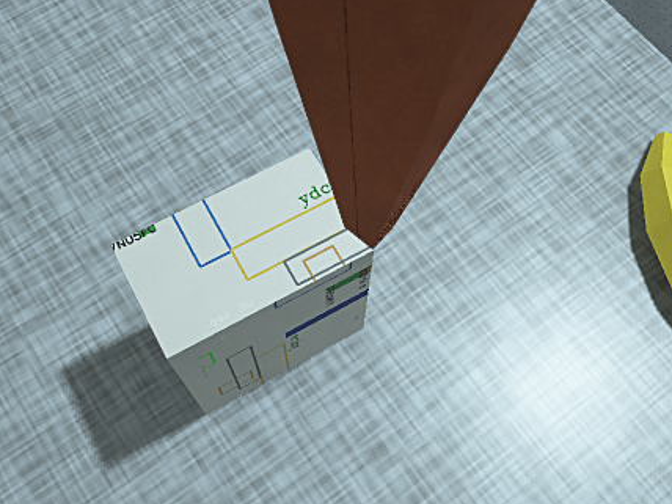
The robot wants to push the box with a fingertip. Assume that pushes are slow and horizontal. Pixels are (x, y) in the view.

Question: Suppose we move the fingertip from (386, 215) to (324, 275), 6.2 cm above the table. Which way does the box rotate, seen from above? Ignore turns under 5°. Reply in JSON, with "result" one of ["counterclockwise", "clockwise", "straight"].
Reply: {"result": "clockwise"}
